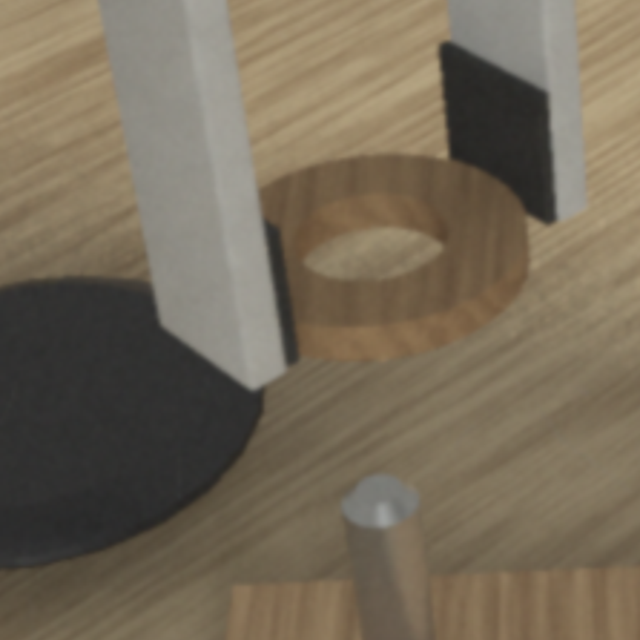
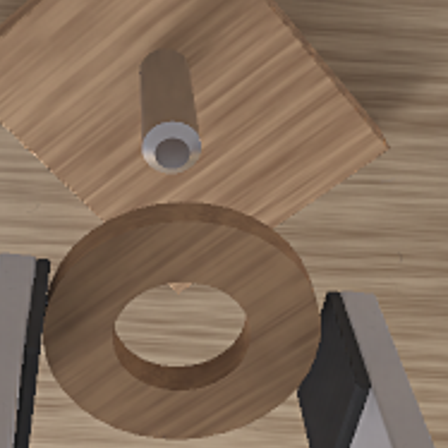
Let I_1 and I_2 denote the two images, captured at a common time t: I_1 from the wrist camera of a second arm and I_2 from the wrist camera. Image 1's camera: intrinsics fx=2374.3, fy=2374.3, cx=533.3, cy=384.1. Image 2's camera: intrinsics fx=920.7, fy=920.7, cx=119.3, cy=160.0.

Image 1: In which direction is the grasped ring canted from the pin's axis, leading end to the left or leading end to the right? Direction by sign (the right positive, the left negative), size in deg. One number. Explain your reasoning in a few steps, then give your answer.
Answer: Leading end at (375,270)
10 mm back along its center line: (366,196)
If it were straight, that would be at (365,196)
The difference has a component of 0.7 px to the right
At about 8.97 px/mm, that's 0.7 / 8.97 = 0.1 mm
Its tail end leans asin(0.1 / 10) = 1° that way, so its leading end points to the left
=> -1
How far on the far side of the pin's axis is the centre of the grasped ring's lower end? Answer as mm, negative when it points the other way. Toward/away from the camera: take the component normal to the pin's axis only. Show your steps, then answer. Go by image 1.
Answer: Image 1: leading end at (375,270), pin at (378,489)
Image 2: leading end at (179,315), pin at (172,153)
Let g be the gap along the axis, d the offset away from image 1's camera, and s the offset to the right in image 1
s ≈ 3.0 mm
In image 1 it looks 24.8 mm out along the axis: 0.77 g + 0.63 d = 24.8
In image 2 it looks 21.4 mm out along the axis: 0.48 g - 0.59 d + 0.65 s = 21.4
Solving: g = 35.5 mm, d = -4.1 mm
=> -4.1
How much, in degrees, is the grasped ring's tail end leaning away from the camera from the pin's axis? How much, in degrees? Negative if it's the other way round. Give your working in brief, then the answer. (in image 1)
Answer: If it were straight, the grasped ring would be seen about 56° from end-on
It's seen about 56° from end-on
Its tail end leans 56 - 56 = 0°
=> 0
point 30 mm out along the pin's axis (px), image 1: (352,292)
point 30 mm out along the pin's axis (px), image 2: (182,259)
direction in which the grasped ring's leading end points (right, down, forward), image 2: [-0.01, -0.48, 0.88]
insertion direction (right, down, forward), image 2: [0.00, -0.48, 0.88]
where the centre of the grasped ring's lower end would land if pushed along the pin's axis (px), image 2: (168,180)
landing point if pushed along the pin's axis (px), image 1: (405,507)
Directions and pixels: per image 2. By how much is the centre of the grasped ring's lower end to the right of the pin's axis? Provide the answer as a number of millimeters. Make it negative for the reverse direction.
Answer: -1.1
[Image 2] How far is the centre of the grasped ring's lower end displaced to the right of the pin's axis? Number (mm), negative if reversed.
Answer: -1.1
